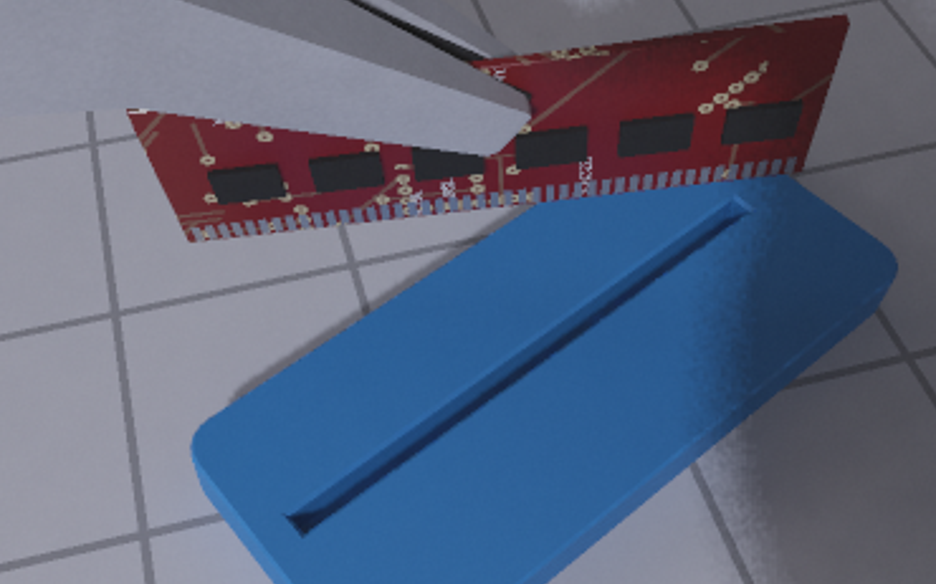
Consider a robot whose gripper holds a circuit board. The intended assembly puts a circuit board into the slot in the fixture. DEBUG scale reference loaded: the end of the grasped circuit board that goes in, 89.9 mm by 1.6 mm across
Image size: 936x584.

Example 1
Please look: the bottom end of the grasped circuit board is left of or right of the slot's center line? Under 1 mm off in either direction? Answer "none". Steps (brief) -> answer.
Lower end at (488, 204), slot at (541, 347)
Gap along the axis ≈ 17.4 mm
Pushed straight in, it lands at (481, 276)
Its miss has a component of 68.1 px left
Scale that way ≈ 6.47 px/mm
Offset = 68.1 / 6.47 = 10.5 mm
=> left

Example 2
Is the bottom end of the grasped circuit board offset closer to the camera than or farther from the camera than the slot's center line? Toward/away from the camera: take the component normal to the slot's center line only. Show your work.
Lower end at (488, 204), slot at (541, 347)
Gap along the axis ≈ 17.4 mm
Pushed straight in, it lands at (481, 276)
Its miss has a component of 62.7 px farther from the camera
Scale that way ≈ 5.19 px/mm
Offset = 62.7 / 5.19 = 12.1 mm
=> farther

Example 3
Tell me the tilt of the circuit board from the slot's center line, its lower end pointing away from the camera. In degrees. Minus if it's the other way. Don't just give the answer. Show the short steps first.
Lower end at (488, 204)
30 mm back along its center line: (478, 65)
If it were straight, that would be at (502, 47)
The difference has a component of 18.6 px closer to the camera
At about 5.41 px/mm, that's 18.6 / 5.41 = 3.4 mm
Its back end leans asin(3.4 / 30) = 7° that way, so its lower end points farther from the camera
=> 7

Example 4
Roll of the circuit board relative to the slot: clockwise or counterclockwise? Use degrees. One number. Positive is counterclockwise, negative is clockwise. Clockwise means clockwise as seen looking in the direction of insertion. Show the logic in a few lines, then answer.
Across its lower end, its midline runs from (204, 237) to (784, 170)
Matched to the slot, that would run from (255, 380) to (692, 49)
So it's rolled about 36° clockwise
=> -36
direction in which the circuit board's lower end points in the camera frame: [0.13, 0.52, 0.84]
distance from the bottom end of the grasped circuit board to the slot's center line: 16.0 mm
